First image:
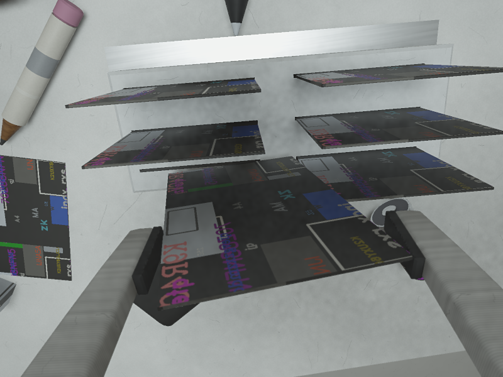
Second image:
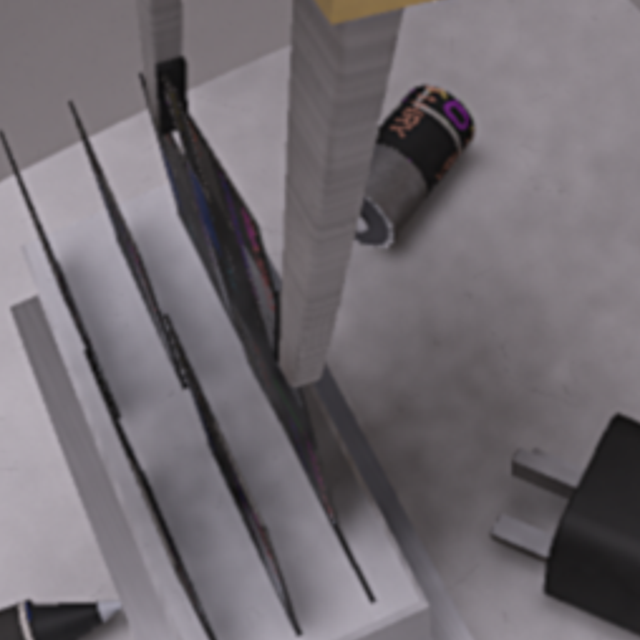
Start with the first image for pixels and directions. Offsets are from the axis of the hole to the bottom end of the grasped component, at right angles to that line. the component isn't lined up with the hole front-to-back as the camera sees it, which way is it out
forward, toward the camera

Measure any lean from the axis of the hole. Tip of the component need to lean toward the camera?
Yes

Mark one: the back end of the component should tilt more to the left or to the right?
left

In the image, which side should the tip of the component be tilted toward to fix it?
Right

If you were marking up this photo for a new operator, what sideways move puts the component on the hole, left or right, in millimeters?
Left, 13.5 mm
